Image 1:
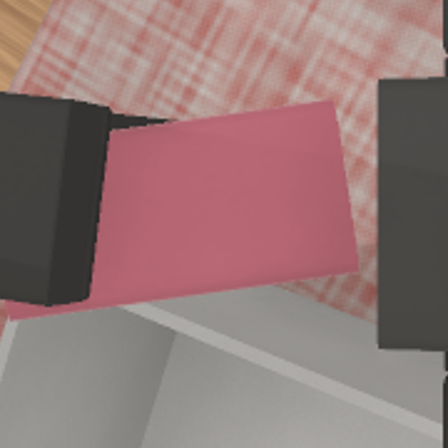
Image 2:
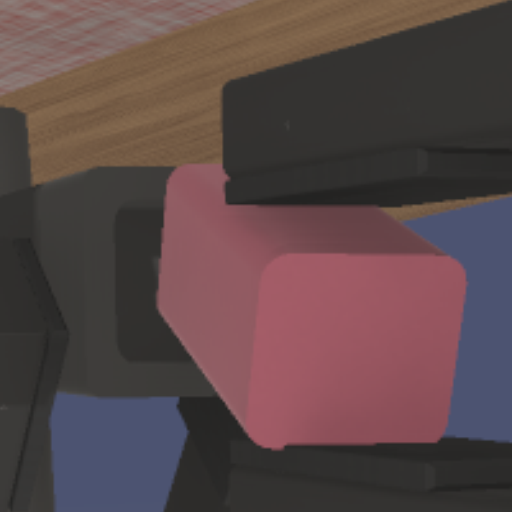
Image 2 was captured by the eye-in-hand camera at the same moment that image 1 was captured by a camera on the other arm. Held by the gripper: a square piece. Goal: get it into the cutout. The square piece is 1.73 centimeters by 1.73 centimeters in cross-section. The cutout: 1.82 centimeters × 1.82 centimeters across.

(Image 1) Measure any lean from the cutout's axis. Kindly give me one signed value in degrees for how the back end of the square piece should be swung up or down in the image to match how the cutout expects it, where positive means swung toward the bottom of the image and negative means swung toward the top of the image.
-8.2°

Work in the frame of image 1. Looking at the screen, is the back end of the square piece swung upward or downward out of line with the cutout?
downward

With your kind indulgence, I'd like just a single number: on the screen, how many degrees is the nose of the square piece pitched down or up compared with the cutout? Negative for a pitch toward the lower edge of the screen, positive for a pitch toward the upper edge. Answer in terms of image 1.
+8.2°

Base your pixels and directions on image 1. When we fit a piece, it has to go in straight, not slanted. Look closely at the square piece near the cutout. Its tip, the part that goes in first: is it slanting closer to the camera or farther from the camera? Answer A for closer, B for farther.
B

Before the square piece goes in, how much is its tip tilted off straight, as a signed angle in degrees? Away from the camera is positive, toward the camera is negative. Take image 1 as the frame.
+18.7°

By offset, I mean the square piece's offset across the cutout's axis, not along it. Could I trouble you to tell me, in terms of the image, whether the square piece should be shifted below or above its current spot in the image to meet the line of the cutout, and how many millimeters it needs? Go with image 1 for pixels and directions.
Below, 2.6 mm

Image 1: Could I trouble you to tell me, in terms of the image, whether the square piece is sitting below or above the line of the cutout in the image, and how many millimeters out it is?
Above, 2.6 mm

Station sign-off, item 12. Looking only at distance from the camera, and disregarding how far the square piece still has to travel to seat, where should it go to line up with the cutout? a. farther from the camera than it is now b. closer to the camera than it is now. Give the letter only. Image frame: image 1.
b
